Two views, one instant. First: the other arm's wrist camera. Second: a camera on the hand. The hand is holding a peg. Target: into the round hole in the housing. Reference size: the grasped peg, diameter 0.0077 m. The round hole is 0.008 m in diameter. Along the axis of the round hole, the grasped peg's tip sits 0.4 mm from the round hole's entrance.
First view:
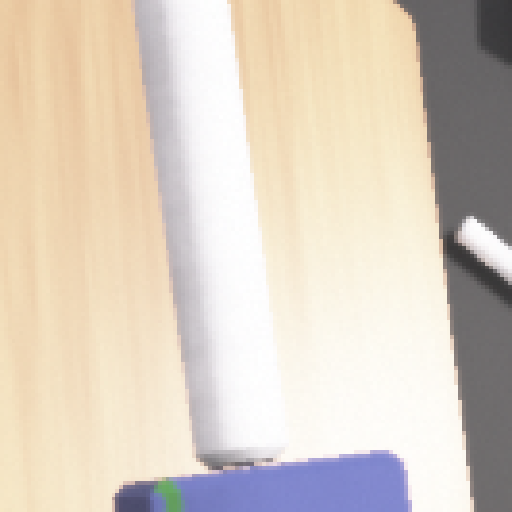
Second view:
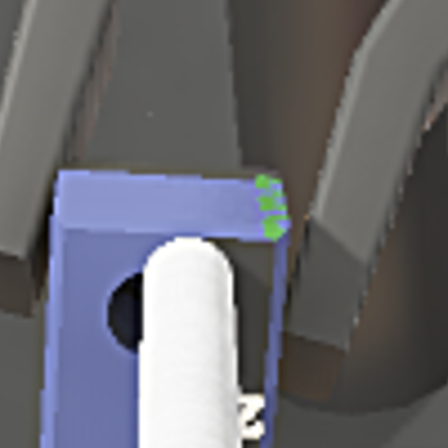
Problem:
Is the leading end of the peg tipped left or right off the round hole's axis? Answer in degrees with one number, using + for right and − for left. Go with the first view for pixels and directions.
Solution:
0
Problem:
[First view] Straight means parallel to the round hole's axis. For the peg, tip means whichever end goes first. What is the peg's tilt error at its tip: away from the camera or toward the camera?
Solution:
The tip is off by 4° toward the camera.
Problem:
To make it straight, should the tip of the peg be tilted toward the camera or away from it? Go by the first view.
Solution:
The tip should be tilted 4° away from the camera.
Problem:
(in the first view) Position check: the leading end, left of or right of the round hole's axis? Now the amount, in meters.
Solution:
left, 0.0021 m
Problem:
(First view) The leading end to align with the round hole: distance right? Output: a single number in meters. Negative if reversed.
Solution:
0.0021
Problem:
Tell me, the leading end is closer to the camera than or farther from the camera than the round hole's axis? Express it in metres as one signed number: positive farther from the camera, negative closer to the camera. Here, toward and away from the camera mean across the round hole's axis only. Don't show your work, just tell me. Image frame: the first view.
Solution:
-0.0043
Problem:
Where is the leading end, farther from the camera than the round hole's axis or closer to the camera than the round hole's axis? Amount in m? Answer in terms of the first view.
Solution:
closer, 0.0043 m
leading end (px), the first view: [243, 463]
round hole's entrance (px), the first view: [269, 464]
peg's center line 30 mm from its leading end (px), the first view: [192, 96]
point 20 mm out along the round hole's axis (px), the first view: [238, 224]
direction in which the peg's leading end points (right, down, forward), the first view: [0.14, 0.99, 0.02]
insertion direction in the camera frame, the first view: [0.13, 0.99, 0.09]
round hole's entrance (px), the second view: [152, 314]
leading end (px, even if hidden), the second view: [188, 276]
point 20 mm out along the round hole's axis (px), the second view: [152, 390]
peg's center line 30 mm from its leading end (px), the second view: [189, 416]
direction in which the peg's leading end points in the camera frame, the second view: [0.01, -0.35, 0.94]
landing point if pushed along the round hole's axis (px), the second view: [188, 274]
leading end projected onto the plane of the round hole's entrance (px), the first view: [244, 468]
